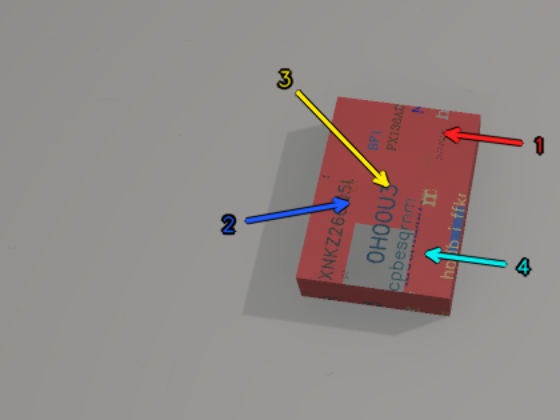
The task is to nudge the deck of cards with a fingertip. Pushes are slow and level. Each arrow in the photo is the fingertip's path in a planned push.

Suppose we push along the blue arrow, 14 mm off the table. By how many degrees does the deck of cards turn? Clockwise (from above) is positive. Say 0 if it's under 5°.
0
